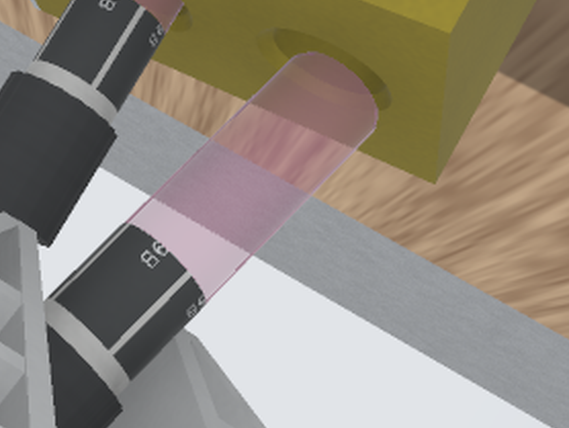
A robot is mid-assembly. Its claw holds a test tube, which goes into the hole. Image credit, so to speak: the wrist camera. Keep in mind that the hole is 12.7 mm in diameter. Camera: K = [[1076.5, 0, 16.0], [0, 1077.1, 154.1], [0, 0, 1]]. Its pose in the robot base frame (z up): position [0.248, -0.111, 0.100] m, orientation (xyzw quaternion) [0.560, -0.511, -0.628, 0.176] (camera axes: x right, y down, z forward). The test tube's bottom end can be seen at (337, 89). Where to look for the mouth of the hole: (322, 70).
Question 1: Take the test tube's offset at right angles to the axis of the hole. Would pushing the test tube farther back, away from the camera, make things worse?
No
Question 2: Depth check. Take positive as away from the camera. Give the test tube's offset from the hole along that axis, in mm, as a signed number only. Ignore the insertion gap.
-1.1
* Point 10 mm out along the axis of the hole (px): (275, 151)
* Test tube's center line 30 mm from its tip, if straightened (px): (191, 343)
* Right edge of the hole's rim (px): (378, 99)
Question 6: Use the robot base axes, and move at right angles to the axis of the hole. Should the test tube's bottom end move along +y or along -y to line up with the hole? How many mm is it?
+y, 2.5 mm
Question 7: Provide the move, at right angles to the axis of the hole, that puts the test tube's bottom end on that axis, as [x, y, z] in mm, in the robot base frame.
[-0.5, 2.5, 0.0]
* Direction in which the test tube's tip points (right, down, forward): [0.71, -0.67, 0.21]
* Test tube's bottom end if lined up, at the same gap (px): (315, 82)
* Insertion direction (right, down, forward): [0.52, -0.84, 0.15]
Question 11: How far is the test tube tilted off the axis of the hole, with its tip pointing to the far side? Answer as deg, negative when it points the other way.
+7
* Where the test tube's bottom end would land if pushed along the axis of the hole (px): (344, 77)
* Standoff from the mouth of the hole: 1.5 mm
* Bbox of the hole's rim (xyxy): [267, 35, 379, 104]
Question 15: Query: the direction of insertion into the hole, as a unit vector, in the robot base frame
[0.00, 0.00, -1.00]
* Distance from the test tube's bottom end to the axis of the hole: 2.5 mm
